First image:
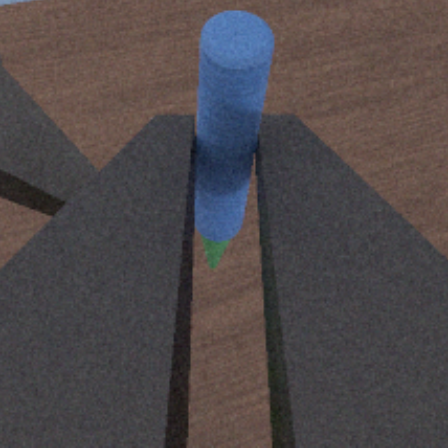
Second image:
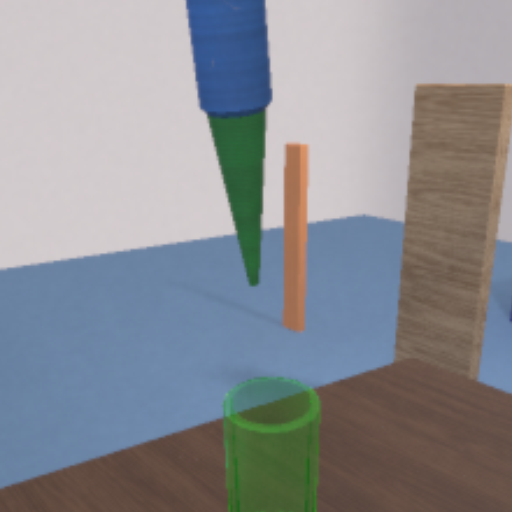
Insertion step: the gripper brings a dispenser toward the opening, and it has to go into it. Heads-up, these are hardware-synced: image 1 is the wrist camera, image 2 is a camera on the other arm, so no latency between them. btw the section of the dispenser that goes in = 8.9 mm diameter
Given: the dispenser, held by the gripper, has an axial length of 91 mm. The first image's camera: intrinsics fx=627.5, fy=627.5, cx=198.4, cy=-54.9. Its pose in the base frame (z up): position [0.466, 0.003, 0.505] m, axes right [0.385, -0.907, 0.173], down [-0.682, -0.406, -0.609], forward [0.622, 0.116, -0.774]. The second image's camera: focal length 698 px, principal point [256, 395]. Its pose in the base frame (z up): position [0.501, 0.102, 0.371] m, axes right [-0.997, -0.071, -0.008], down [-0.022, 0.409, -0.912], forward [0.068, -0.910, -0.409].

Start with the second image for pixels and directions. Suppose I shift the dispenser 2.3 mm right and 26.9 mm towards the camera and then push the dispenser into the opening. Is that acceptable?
Not yet. Tilt the dispenser's tail end 4° right, pivoting on its tip. Then make that move, and push it straight in.
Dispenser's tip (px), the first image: [212, 265]
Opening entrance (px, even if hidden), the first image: [109, 244]
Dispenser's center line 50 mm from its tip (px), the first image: [223, 168]
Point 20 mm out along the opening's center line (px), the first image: [101, 217]
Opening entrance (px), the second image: [271, 401]
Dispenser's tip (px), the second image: [254, 283]
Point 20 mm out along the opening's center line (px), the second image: [270, 269]
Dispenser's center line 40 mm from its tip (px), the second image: [227, 18]
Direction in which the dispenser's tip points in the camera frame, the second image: [0.09, 0.82, 0.57]
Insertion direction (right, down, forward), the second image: [0.02, 0.83, 0.56]
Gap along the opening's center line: 5.8 mm
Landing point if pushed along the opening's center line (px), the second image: [254, 314]
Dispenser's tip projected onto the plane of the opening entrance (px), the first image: [211, 272]
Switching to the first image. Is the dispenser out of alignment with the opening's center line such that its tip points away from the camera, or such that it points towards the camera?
Towards
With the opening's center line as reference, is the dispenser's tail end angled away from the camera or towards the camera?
Away
